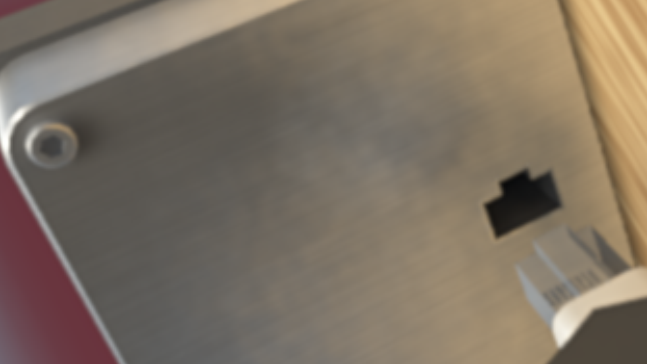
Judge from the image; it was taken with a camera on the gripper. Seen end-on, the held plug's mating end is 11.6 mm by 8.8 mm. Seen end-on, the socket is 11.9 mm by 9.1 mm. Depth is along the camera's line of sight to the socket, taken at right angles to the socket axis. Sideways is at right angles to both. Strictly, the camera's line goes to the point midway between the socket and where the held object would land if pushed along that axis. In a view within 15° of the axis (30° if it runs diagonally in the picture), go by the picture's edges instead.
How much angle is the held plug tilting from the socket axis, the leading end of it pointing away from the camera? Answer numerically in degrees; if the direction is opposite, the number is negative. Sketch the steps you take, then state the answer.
Leading end at (558, 261)
10 mm back along its center line: (590, 298)
If it were straight, that would be at (591, 292)
The difference has a component of 3.7 px further from the camera
At about 6.06 px/mm, that's 3.7 / 6.06 = 0.6 mm
Its rear end leans asin(0.6 / 10) = 3° that way, so its leading end points nearer to the camera
=> -3

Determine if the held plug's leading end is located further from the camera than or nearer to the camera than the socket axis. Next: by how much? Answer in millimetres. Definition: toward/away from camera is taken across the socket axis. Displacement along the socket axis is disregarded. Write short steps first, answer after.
Leading end at (558, 261), socket at (523, 205)
Gap along the axis ≈ 22.2 mm
Pushed straight in, it lands at (494, 203)
Its miss has a component of 22.1 px nearer to the camera
Scale that way ≈ 5.54 px/mm
Offset = 22.1 / 5.54 = 4.0 mm
=> nearer, 4.0 mm

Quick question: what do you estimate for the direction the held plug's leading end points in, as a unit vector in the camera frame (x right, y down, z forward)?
[-0.48, -0.40, 0.78]

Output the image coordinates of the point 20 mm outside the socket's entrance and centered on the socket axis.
(581, 256)

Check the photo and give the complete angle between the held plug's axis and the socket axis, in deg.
5°
